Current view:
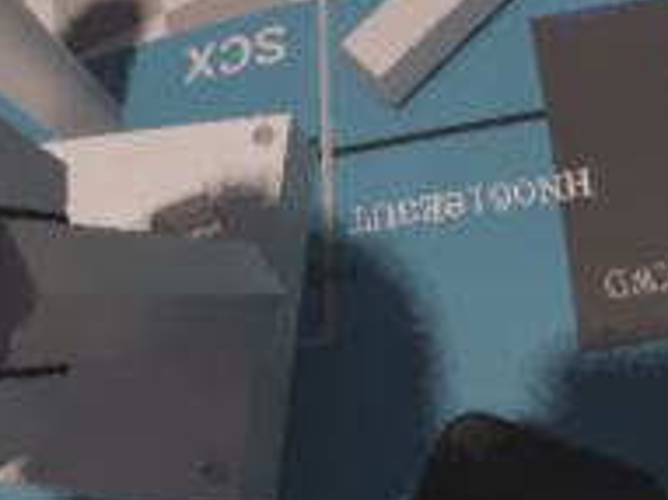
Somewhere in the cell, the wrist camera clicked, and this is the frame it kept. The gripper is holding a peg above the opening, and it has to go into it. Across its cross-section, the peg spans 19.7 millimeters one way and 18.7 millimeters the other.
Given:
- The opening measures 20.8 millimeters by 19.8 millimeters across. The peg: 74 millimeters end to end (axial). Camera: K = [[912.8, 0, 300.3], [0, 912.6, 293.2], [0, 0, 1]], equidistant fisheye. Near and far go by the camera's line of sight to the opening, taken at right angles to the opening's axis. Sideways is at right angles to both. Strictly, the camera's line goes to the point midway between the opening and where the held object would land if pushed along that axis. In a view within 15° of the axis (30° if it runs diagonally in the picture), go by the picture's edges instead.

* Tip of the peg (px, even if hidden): [240, 293]
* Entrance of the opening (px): [180, 232]
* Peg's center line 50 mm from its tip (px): [89, 293]
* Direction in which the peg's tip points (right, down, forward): [0.39, 0.00, 0.92]
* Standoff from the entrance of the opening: 7.7 mm
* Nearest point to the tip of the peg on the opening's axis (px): [163, 217]
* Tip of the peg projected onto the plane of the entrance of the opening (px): [256, 307]
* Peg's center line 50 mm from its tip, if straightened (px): [106, 176]
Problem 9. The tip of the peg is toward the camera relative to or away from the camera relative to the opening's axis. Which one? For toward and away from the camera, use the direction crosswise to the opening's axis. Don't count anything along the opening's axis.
Toward
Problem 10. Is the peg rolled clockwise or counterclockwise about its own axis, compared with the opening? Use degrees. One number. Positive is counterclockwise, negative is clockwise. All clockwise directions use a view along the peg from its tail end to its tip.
-1.4
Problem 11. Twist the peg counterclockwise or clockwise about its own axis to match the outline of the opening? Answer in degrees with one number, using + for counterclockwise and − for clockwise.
+1.4
